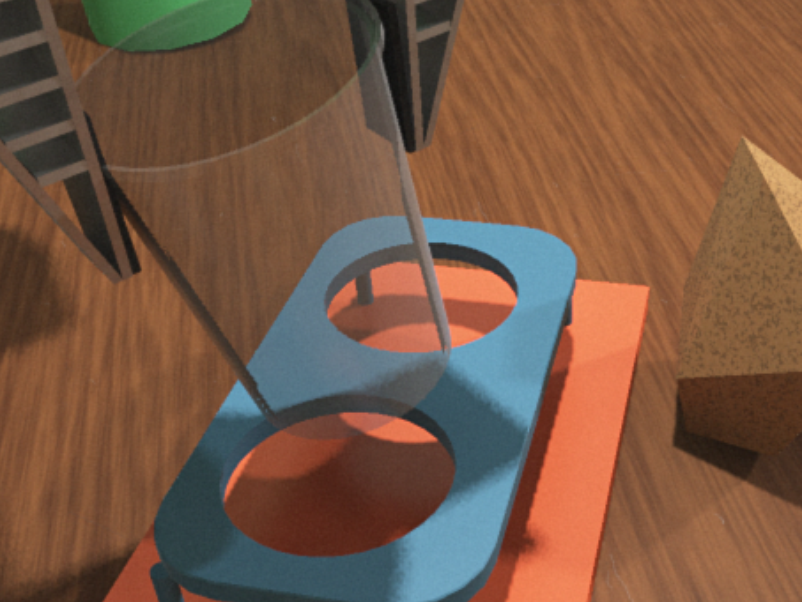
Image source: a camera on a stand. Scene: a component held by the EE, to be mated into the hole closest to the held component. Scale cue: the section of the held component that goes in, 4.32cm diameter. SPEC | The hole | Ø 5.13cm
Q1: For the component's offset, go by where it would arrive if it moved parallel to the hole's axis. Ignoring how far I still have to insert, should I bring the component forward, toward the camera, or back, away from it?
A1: I should bring it forward.

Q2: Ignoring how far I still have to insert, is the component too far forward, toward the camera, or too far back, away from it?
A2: It's too far back.

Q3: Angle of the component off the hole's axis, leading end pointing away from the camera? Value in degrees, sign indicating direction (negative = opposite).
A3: 5

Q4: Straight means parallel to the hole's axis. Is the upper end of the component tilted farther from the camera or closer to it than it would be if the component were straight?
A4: closer

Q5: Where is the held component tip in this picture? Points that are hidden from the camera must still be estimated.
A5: (352, 360)

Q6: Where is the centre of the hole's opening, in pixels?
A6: (338, 469)

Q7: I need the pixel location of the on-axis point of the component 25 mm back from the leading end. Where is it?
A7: (312, 273)

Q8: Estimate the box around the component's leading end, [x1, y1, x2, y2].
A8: [254, 290, 451, 439]

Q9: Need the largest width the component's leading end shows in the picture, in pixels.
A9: 206

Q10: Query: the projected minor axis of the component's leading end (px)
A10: 135

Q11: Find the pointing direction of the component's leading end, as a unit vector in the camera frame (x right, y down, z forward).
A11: [0.21, 0.68, 0.70]

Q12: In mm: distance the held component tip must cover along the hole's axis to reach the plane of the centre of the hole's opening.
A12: 24 mm

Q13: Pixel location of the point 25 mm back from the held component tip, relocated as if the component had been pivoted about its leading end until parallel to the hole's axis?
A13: (338, 260)

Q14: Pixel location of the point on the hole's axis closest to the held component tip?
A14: (325, 384)

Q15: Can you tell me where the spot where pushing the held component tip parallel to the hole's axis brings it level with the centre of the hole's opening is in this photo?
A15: (363, 444)

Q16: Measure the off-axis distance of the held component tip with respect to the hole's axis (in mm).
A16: 9
